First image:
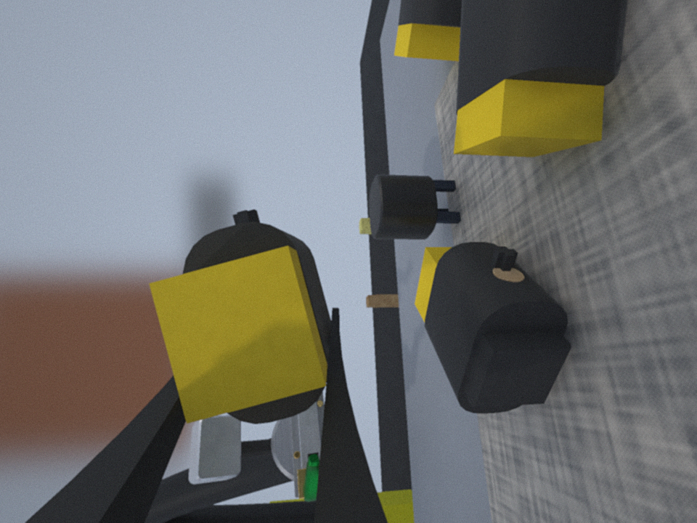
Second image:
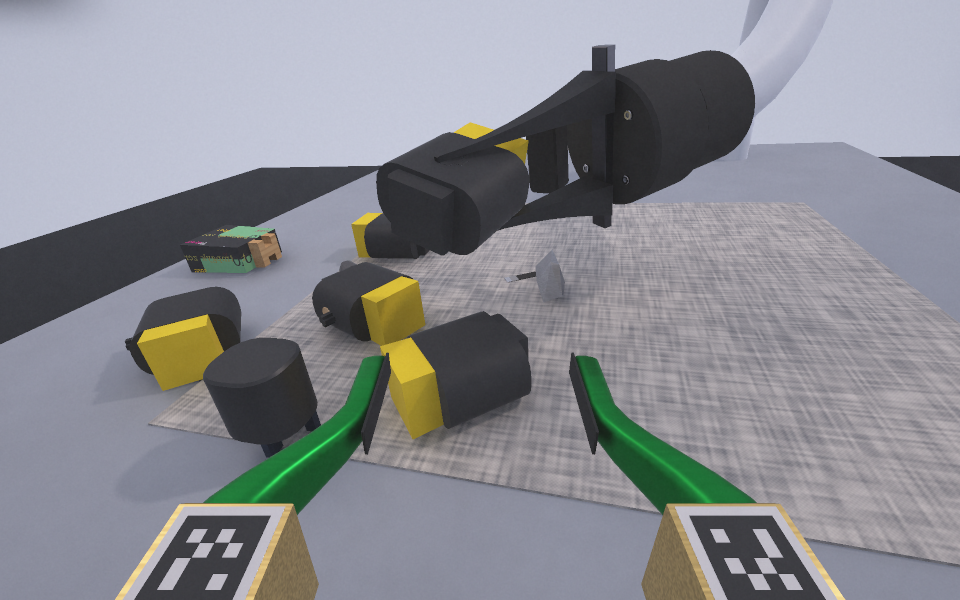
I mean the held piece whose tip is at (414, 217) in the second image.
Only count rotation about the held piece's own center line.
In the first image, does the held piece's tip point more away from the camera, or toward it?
Away
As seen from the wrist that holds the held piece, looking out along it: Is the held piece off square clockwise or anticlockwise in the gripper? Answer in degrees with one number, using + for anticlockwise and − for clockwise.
+15
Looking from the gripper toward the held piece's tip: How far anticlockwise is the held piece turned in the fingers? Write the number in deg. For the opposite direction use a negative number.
+15
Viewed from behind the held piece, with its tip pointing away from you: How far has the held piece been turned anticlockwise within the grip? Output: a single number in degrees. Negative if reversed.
+15
